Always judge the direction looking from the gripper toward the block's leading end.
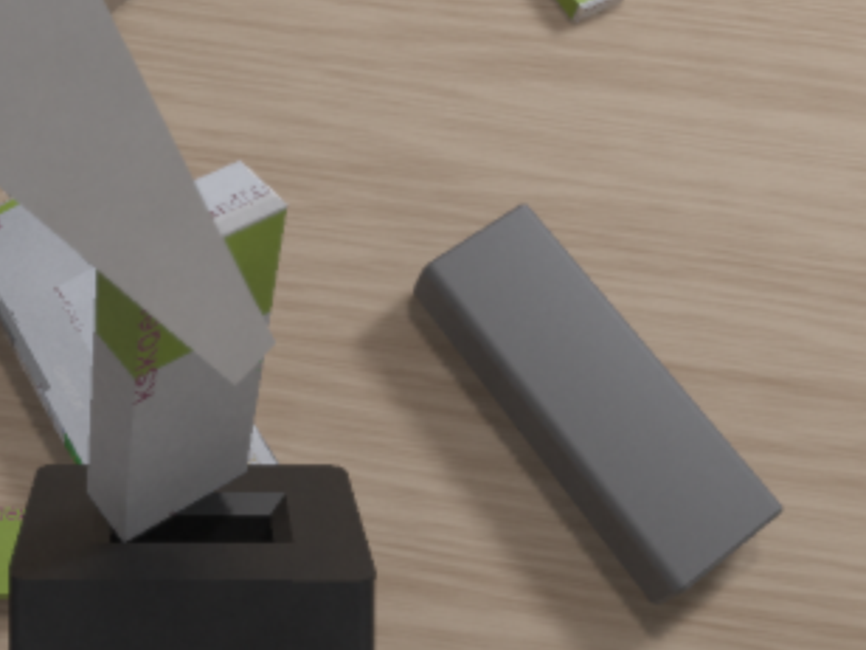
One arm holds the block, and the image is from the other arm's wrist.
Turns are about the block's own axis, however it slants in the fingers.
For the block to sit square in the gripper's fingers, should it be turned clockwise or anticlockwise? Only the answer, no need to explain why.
Clockwise
